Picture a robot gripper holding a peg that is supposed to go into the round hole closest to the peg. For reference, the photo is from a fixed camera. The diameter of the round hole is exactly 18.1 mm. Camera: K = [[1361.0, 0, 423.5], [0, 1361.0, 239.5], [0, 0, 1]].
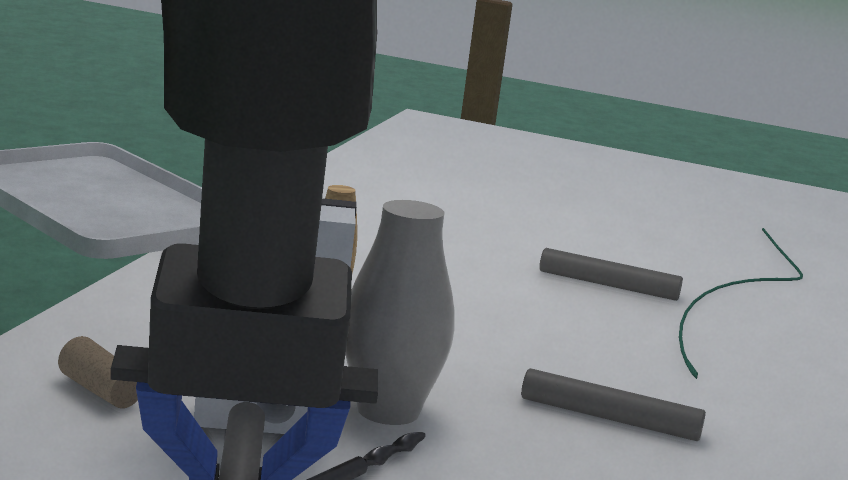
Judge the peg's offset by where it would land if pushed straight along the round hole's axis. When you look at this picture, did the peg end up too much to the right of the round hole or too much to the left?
left
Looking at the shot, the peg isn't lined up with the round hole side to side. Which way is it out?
Left
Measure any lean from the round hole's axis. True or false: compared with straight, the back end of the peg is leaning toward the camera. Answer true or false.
false
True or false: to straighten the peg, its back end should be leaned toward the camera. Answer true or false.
true
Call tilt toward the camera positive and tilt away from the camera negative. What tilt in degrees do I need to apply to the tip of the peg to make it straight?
-7°
